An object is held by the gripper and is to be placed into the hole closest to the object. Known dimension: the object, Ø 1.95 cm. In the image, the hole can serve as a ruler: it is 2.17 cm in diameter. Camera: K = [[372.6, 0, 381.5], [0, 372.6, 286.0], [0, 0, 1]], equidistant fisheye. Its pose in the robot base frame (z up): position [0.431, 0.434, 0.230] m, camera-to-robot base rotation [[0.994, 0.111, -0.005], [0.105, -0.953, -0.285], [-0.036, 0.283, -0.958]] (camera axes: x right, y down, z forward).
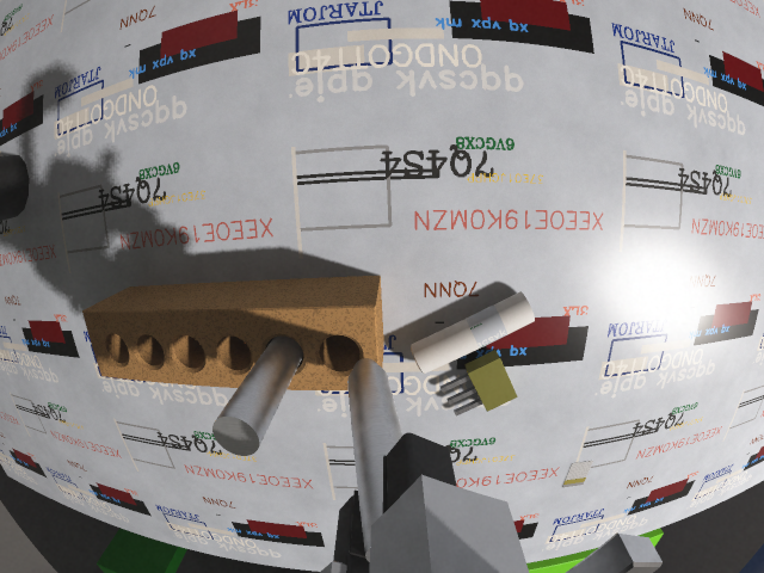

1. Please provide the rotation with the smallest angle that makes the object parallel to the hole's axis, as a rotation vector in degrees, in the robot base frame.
[-3, -10, 0]

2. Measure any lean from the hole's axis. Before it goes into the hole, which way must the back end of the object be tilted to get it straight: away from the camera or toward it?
The back end must be tilted 2° toward the camera.

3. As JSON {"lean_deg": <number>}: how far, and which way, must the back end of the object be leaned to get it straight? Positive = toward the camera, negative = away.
{"lean_deg": 2}

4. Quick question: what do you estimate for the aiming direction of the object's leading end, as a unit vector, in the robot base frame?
[-0.17, 0.05, -0.98]

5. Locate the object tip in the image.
(365, 368)

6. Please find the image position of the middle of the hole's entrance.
(339, 355)

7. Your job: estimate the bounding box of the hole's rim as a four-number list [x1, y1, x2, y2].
[318, 336, 359, 373]

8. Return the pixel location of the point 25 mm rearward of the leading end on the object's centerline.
(370, 398)

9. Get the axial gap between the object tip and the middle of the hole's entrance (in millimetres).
7.6 mm

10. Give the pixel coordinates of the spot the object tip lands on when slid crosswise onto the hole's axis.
(337, 362)

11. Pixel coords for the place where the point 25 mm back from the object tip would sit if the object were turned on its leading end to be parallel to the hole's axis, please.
(361, 395)

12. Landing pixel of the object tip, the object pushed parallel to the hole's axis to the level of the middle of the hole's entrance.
(366, 361)
